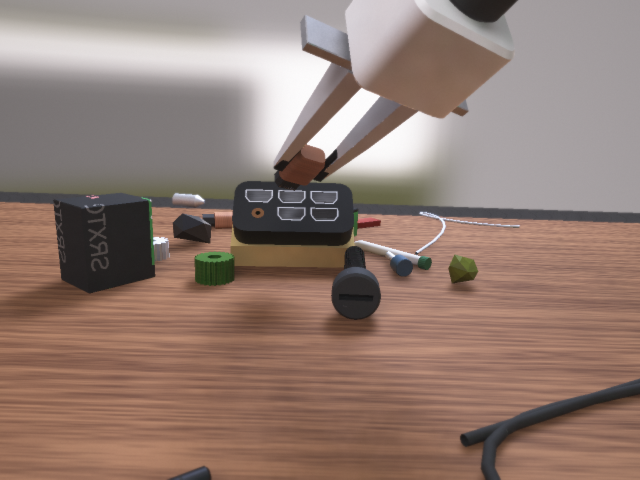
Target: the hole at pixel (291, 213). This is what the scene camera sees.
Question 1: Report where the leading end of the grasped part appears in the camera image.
[286, 183]

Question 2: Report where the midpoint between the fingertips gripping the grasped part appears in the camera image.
[297, 172]

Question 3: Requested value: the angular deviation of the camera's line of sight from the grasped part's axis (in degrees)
42.6 degrees

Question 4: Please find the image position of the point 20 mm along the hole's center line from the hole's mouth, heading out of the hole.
[291, 198]

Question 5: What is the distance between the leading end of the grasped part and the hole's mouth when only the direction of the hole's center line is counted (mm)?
31 mm

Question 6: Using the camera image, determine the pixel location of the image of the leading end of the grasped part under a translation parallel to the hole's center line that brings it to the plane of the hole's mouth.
[286, 208]

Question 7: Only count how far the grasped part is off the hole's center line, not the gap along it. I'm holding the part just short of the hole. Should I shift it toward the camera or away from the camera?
I should shift it toward the camera.

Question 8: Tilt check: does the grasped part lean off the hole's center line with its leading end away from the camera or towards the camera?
away

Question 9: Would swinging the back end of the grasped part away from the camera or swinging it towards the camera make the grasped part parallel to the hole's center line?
away

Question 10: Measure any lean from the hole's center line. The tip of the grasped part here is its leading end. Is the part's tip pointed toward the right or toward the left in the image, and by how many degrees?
Toward the left, 27.0°

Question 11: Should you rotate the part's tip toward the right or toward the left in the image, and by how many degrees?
Toward the right, 27.0°

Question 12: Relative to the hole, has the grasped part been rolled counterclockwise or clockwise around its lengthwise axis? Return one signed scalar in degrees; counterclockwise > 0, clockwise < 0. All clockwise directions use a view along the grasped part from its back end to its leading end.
5.1

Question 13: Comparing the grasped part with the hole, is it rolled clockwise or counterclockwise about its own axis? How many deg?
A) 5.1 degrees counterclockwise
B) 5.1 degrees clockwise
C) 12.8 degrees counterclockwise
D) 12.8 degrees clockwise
A
